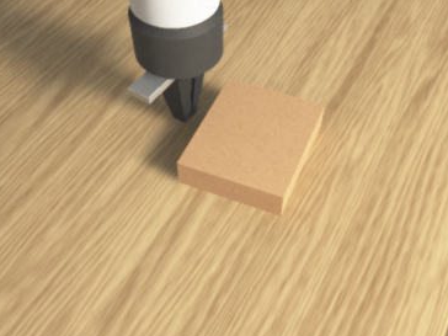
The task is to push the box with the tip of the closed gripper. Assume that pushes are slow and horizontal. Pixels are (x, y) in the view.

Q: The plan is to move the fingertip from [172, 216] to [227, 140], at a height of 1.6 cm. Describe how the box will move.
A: It slides, and turns clockwise by about 20° (seen from above).
